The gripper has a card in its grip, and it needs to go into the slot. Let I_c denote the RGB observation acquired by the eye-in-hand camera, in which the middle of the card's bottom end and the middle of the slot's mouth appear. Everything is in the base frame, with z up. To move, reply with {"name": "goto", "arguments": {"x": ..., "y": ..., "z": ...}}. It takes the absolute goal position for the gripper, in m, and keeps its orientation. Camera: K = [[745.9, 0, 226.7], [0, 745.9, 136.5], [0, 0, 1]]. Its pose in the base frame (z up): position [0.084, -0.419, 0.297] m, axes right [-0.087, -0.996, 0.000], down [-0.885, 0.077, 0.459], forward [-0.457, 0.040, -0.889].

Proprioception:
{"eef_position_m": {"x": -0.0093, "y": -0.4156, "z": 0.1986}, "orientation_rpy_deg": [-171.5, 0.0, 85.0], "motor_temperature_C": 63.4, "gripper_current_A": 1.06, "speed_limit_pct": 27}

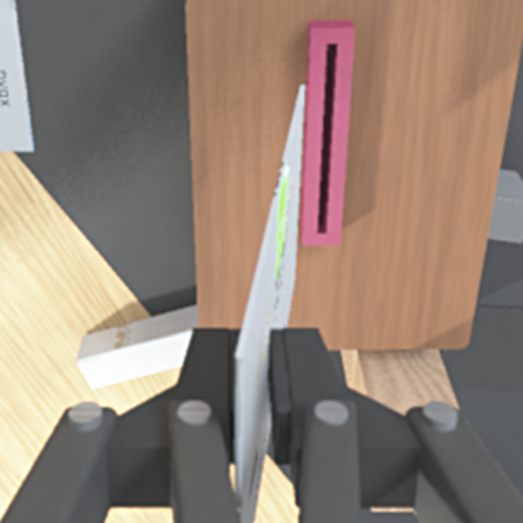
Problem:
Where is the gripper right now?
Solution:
{"x": -0.0093, "y": -0.4156, "z": 0.1986}
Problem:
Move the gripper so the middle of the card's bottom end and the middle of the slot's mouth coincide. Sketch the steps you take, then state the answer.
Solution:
Now at {"x": -0.0093, "y": -0.4156, "z": 0.1986}
Move by {"x": 0.0013, "y": -0.0092, "z": -0.0183}
x: -0.0093 + 0.0013 = -0.0080
y: -0.4156 - 0.0092 = -0.4248
z: 0.1986 - 0.0183 = 0.1803
So: {"name": "goto", "arguments": {"x": -0.0080, "y": -0.4248, "z": 0.1803}}
